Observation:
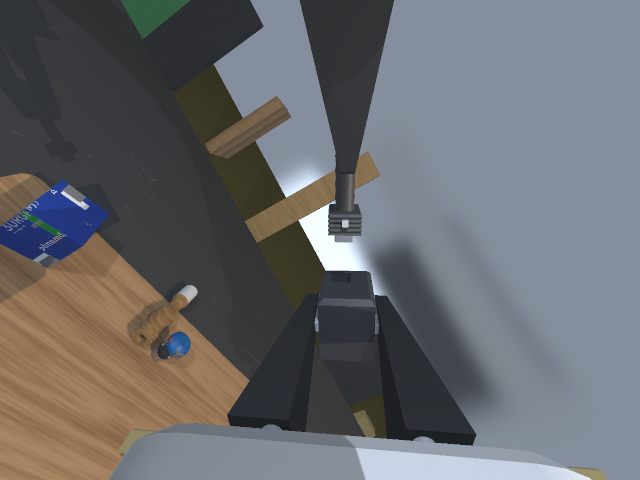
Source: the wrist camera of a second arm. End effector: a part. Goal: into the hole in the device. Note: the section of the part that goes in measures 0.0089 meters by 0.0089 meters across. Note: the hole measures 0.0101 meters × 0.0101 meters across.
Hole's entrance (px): (340, 276)
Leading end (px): (343, 239)
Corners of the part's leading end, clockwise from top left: (335, 235), (352, 235), (353, 242), (335, 242)
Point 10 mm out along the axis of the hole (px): (340, 259)
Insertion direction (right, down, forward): [0.03, 0.92, 0.38]
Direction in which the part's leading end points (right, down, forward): [0.01, 0.92, 0.38]
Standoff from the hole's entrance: 21 mm
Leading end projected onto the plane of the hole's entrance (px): (343, 277)
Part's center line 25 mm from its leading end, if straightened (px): (343, 187)

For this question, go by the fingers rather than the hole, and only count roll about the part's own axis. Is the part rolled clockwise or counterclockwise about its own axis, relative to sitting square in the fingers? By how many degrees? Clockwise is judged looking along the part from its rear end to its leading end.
0°

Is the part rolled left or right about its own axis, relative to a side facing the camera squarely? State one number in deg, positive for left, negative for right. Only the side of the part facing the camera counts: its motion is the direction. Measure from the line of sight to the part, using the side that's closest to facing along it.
-2

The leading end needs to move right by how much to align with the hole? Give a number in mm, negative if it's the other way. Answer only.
-2

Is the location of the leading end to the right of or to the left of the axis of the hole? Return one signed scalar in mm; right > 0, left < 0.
+2
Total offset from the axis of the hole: 2 mm
